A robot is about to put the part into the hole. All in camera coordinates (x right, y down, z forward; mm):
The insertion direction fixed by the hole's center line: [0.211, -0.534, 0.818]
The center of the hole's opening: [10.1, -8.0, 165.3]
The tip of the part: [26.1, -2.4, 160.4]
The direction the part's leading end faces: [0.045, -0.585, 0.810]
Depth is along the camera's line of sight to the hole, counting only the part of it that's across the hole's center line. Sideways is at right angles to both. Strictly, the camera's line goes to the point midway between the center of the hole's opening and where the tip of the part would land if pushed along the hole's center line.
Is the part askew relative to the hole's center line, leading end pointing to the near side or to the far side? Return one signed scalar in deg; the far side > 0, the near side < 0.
-1
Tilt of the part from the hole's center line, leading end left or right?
left
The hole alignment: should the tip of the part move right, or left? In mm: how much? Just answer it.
17 mm left
